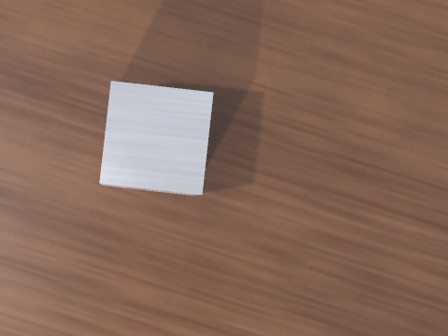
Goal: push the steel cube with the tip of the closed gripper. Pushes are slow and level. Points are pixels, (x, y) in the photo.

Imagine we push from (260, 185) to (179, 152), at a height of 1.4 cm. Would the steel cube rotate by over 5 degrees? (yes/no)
no
